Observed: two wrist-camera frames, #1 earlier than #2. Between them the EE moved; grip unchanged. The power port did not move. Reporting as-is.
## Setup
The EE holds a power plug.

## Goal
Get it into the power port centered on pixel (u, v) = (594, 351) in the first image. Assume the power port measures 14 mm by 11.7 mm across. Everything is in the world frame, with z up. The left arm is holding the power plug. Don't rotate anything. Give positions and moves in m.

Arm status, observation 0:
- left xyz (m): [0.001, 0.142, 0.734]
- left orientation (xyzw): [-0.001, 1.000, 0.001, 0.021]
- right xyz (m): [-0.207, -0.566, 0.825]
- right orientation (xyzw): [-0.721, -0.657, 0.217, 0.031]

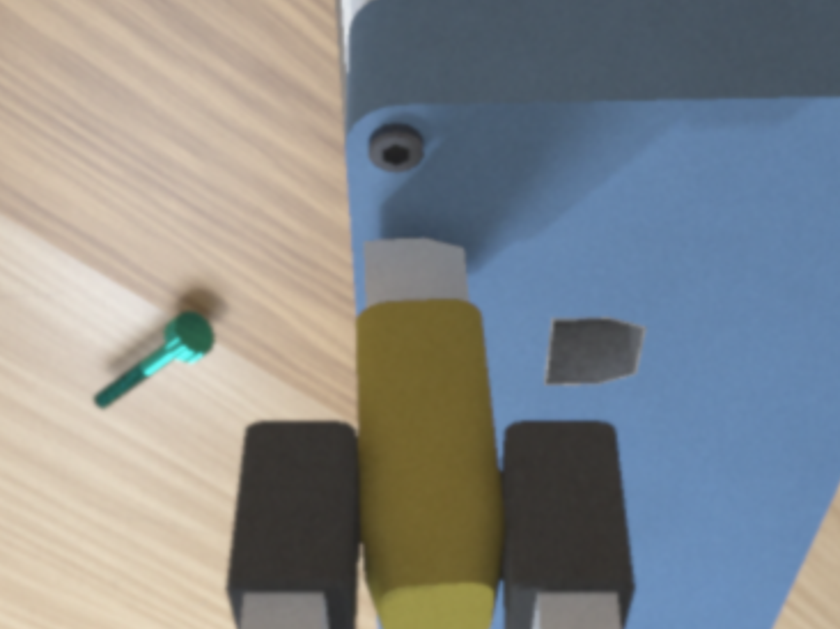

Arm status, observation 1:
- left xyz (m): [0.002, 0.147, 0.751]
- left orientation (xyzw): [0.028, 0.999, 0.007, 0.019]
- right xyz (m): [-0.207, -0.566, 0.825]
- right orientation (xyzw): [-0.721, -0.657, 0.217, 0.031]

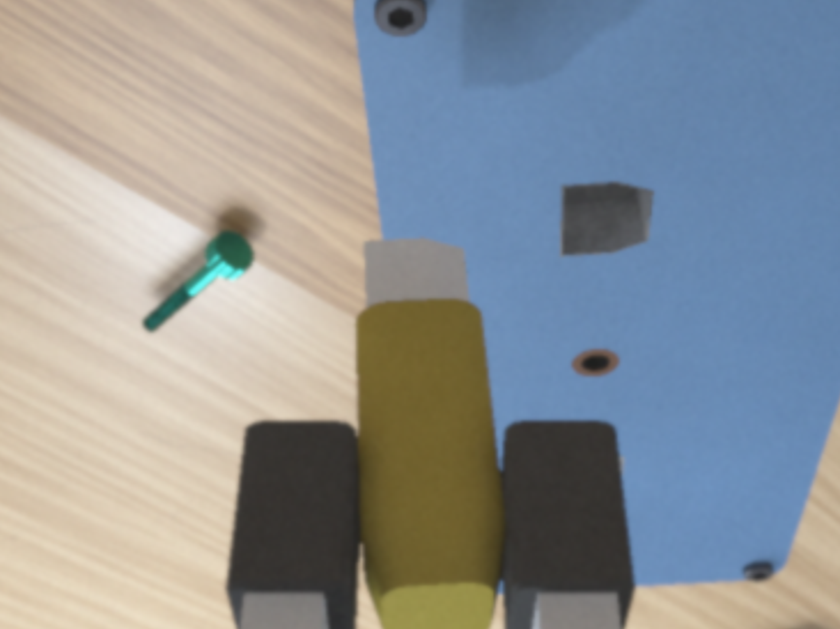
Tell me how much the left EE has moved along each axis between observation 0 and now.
[0.001, 0.005, 0.017]
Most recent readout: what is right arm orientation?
[-0.721, -0.657, 0.217, 0.031]
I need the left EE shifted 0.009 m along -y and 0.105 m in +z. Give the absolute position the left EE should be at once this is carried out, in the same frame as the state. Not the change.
[0.002, 0.138, 0.856]
